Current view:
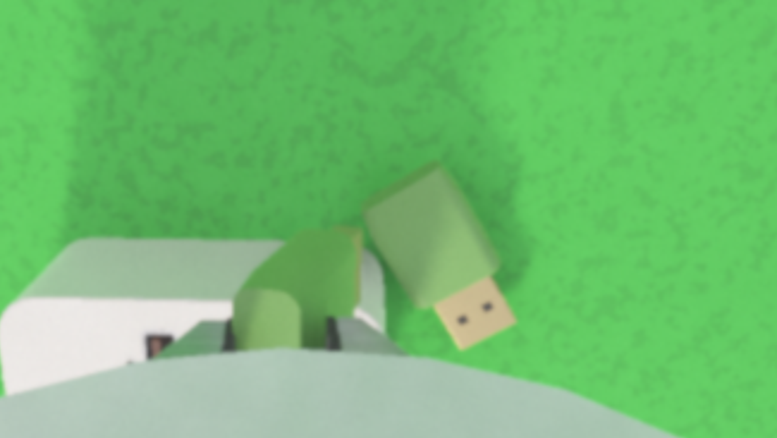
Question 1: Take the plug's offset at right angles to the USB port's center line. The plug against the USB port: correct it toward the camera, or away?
away
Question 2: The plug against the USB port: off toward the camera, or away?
toward the camera
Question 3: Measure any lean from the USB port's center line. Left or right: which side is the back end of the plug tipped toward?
Left
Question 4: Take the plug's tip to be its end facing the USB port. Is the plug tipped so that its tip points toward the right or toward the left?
Its tip points toward the right.
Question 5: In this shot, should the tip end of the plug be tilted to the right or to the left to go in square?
It should be tilted to the left.
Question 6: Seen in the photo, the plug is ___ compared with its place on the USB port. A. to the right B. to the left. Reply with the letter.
A
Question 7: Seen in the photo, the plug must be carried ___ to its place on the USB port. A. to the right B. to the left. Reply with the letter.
B
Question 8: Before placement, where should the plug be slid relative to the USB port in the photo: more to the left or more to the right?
It should be slid more to the left.
